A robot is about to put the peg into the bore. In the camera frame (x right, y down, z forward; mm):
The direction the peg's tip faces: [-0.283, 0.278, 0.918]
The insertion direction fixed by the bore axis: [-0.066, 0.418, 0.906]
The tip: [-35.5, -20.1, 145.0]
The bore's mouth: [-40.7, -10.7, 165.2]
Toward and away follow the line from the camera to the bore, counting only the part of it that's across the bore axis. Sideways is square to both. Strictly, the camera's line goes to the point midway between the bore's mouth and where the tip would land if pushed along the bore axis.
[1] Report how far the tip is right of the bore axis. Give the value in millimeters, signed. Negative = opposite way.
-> 3.5
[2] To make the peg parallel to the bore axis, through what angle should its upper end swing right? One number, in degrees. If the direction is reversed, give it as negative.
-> -9.2
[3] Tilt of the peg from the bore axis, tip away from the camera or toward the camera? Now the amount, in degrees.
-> Away, 11.7°
